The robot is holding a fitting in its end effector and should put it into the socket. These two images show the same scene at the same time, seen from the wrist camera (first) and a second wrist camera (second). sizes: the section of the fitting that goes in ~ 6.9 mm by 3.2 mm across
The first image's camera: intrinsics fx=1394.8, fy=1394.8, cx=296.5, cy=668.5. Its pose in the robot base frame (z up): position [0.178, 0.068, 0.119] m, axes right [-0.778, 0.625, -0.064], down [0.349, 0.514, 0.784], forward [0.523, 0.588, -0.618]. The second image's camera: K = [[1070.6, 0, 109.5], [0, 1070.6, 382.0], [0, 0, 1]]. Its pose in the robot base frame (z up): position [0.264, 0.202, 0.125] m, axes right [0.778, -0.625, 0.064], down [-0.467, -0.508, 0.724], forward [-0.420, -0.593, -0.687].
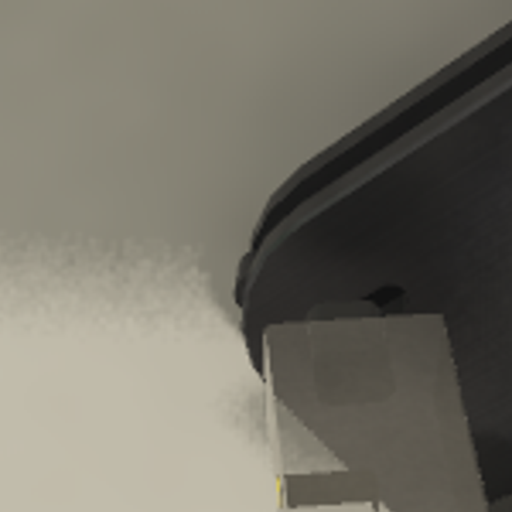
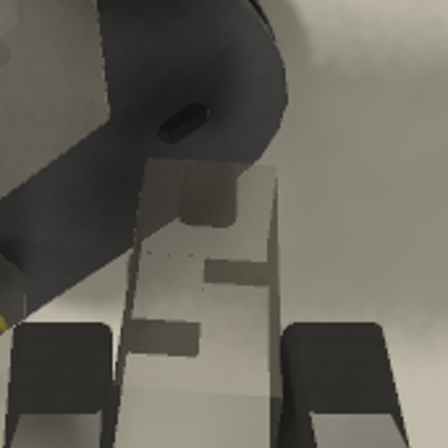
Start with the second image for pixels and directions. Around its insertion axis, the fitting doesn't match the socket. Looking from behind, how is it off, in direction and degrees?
Clockwise by 39°
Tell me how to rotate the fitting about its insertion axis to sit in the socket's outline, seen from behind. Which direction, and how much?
Counterclockwise, 39 degrees
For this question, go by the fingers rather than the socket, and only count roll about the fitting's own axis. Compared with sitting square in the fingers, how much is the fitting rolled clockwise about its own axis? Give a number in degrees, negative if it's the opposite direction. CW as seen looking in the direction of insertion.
0
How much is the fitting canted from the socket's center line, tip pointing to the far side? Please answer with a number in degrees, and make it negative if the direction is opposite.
6
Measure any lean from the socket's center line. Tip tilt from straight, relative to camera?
6° away from the camera.
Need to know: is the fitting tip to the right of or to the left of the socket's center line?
right
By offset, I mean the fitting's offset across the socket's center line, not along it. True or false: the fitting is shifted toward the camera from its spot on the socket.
False
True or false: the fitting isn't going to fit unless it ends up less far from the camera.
True
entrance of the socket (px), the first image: (374, 310)
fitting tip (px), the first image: (342, 314)
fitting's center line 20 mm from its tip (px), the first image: (371, 479)
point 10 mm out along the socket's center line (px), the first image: (371, 379)
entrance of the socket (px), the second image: (183, 123)
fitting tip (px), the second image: (209, 172)
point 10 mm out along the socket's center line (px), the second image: (192, 170)
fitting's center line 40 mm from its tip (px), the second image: (196, 388)
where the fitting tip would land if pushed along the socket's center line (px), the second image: (204, 146)
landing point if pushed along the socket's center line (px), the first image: (345, 277)
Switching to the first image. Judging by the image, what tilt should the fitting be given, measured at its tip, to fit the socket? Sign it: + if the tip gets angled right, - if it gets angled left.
9°
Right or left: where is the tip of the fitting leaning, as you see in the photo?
left
